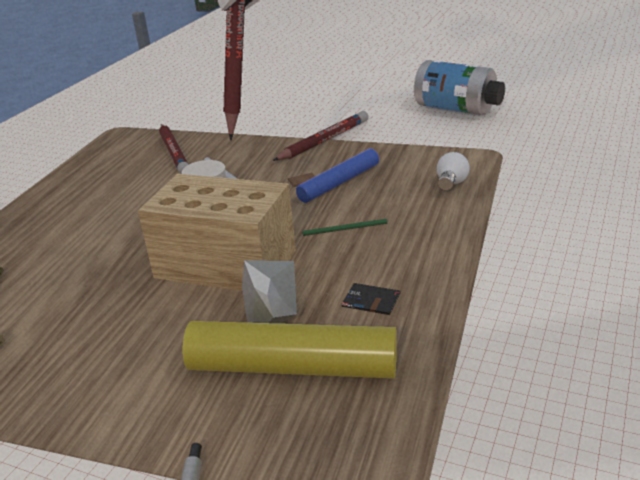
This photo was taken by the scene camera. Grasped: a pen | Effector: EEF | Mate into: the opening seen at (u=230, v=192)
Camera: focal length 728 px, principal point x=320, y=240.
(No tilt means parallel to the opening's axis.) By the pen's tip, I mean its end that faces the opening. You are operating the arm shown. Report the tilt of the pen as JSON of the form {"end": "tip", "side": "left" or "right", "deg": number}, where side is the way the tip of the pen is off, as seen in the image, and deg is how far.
{"end": "tip", "side": "left", "deg": 10}
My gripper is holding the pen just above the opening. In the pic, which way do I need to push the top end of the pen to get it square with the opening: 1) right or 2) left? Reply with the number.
2
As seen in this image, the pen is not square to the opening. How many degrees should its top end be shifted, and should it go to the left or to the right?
10 degrees, to the left
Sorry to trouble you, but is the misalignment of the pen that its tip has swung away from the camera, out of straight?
No
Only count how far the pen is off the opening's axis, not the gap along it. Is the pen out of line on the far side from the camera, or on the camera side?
On the camera side, 13.4 mm.
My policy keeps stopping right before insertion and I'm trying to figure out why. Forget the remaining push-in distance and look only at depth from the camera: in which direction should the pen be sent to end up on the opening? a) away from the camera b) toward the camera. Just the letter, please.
a
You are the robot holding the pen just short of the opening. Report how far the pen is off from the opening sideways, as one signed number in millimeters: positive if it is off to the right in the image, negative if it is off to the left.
+5.0 mm
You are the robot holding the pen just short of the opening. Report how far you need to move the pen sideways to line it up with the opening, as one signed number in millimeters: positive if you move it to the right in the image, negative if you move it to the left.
-5.0 mm
